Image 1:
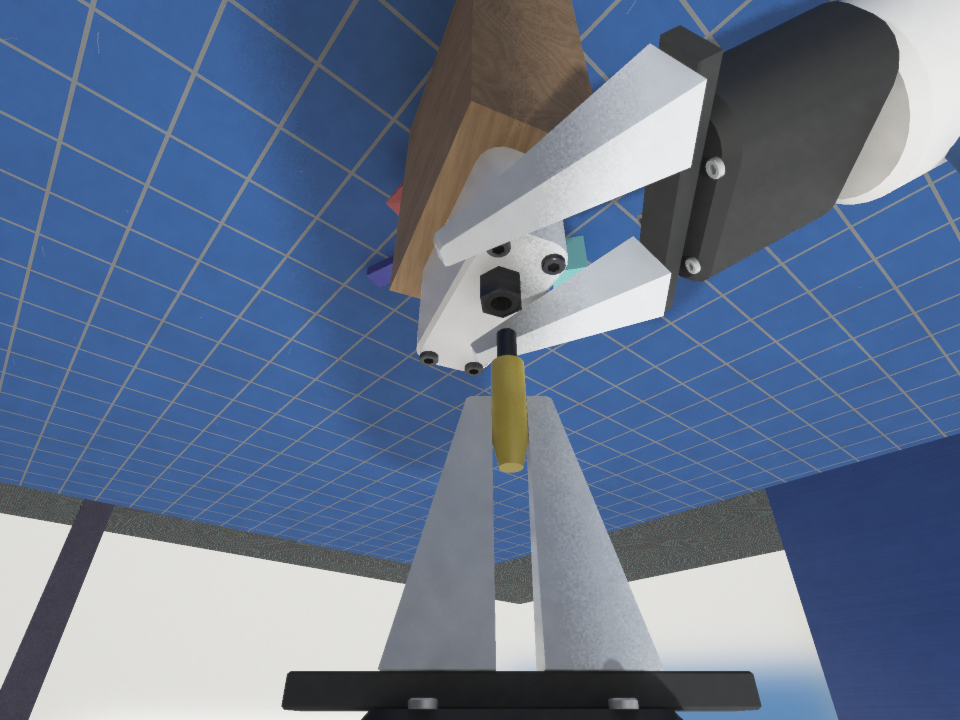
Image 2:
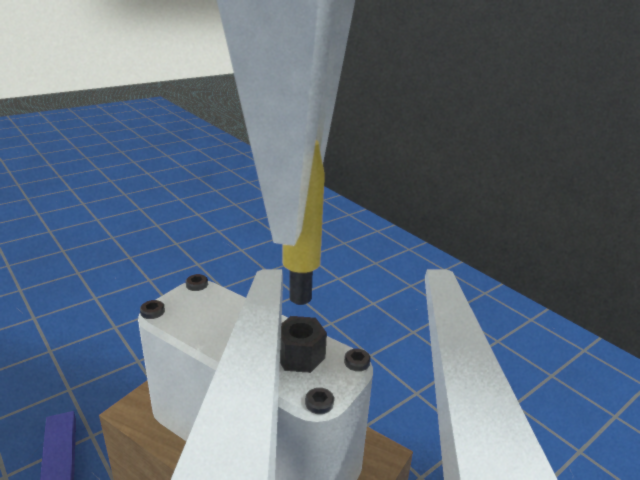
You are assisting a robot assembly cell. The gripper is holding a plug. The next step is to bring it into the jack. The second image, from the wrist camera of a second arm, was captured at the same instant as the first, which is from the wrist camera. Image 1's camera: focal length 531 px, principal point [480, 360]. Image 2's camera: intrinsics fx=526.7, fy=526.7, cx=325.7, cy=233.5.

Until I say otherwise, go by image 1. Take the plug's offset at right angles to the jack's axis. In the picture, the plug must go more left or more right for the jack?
More left
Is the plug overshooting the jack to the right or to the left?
right
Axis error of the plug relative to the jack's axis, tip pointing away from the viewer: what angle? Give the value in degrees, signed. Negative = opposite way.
0
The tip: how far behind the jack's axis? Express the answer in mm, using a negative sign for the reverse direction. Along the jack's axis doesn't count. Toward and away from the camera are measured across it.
0.1
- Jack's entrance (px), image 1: [501, 303]
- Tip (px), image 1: [506, 332]
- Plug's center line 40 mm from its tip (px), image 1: [511, 466]
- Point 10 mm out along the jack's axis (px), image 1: [502, 331]
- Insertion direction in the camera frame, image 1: [0.00, -0.82, 0.57]
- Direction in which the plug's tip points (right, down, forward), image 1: [0.00, -0.82, 0.57]
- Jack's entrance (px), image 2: [300, 330]
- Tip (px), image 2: [300, 300]
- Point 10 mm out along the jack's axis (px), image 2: [301, 298]
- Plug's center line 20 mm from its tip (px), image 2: [302, 228]
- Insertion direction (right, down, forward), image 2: [-0.05, 0.88, 0.48]
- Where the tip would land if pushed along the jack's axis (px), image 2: [299, 333]
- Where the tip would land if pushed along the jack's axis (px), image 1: [505, 303]
